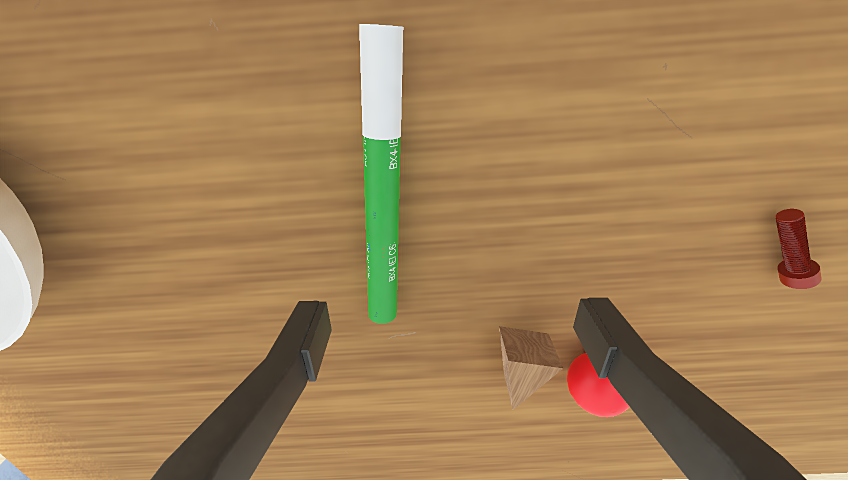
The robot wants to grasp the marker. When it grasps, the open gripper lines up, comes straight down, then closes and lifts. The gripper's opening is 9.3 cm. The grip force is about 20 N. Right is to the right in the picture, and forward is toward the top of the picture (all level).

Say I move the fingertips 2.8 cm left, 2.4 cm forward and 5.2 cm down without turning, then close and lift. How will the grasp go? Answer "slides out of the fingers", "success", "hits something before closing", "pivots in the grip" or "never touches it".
success

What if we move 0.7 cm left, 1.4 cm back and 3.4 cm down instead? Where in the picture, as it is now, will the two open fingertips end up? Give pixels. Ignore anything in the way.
[335, 288] and [528, 286]

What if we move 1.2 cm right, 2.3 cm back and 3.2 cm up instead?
[353, 433] and [634, 430]

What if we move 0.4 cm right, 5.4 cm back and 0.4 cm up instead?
[352, 414] and [562, 412]

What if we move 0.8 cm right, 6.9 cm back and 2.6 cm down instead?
[372, 380] and [544, 378]

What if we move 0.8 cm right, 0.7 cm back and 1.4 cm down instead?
[357, 305] and [578, 303]

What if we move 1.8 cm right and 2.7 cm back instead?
[382, 364] and [606, 362]

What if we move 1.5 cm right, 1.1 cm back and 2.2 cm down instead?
[377, 300] and [586, 297]
